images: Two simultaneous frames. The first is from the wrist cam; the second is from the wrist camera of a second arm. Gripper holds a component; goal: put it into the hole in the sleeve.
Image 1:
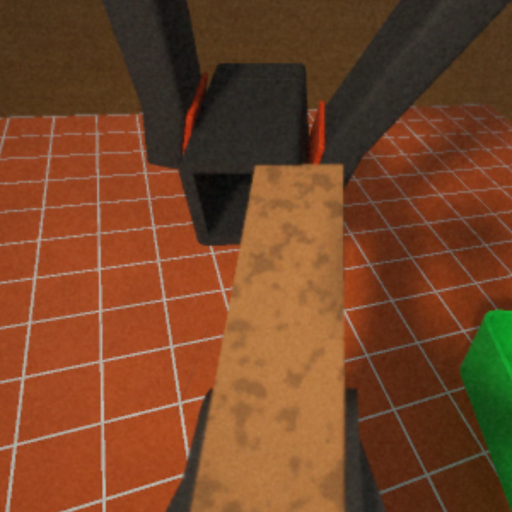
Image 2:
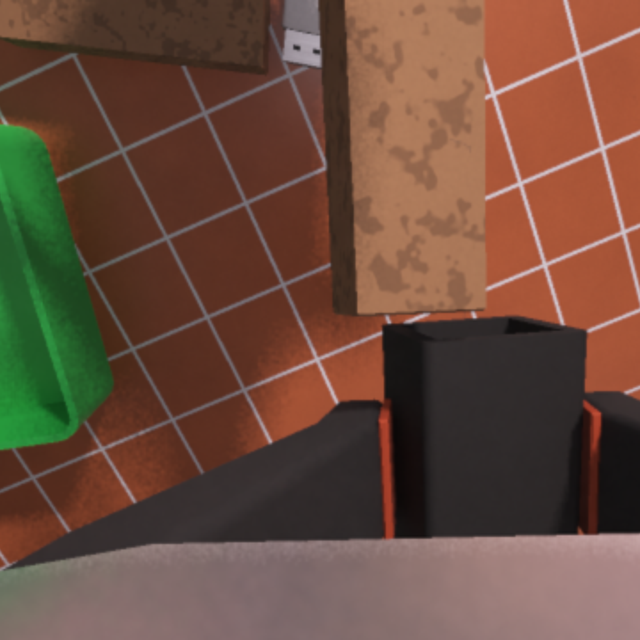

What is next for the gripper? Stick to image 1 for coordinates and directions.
Swing the component's back end 4.2° to the near side, pivoting on its tip. Shift the component 14.3 mm left and 10.7 mm to the far side. Then push it straight in.
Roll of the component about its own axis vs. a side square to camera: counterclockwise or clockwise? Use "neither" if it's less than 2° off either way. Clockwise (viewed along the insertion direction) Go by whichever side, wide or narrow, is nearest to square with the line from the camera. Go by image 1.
Counterclockwise
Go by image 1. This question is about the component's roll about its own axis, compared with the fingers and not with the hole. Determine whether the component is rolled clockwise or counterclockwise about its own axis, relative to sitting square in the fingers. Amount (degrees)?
Counterclockwise, 0.6°
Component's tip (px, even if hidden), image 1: [302, 194]
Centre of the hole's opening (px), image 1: [244, 206]
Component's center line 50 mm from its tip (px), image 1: [286, 393]
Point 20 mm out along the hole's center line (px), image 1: [233, 263]
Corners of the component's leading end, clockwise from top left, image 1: [257, 165], [341, 164], [342, 220], [267, 221]
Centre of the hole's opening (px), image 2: [476, 327]
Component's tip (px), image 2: [404, 312]
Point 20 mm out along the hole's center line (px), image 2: [476, 215]
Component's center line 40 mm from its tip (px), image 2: [397, 56]
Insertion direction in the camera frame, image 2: [0.04, 0.96, 0.26]
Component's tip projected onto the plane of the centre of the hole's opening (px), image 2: [405, 338]
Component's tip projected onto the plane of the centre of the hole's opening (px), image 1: [302, 183]
